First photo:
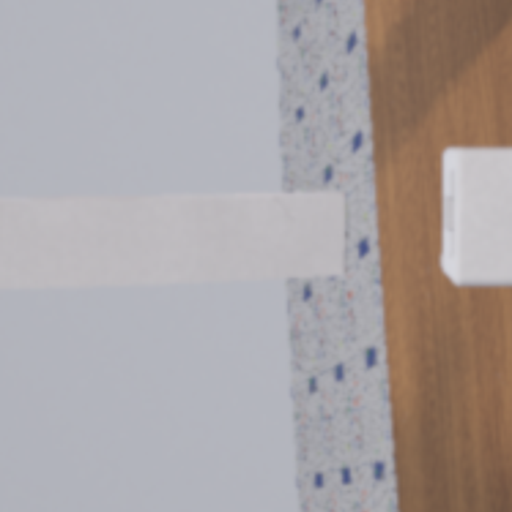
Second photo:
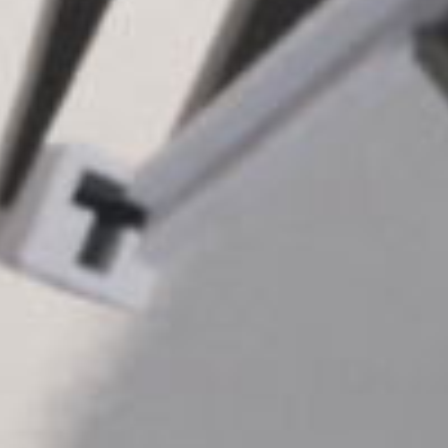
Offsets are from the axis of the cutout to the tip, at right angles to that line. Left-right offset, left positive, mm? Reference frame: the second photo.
-2 mm

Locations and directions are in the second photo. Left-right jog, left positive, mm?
2 mm

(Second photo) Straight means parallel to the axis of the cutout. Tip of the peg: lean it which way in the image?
Right

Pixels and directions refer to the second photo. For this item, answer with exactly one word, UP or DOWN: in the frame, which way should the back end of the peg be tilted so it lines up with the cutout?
DOWN
